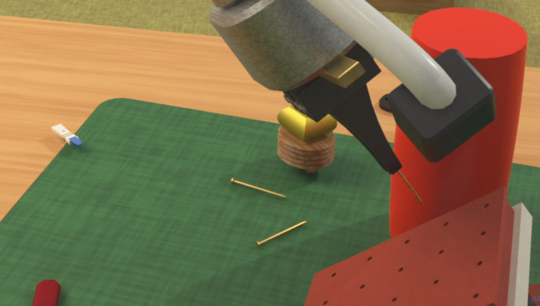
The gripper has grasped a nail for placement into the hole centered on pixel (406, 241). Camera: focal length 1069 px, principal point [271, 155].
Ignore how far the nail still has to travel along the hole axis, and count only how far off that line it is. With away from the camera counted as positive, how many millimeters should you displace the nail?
-1.8 mm

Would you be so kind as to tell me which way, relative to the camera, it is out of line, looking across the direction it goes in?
Away from the camera

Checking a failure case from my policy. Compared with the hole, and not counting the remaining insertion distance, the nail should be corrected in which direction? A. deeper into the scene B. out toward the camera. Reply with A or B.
B

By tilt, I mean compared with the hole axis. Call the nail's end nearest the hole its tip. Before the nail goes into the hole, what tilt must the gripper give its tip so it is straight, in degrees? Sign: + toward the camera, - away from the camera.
+7°

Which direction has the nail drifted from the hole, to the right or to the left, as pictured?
It has drifted to the right.
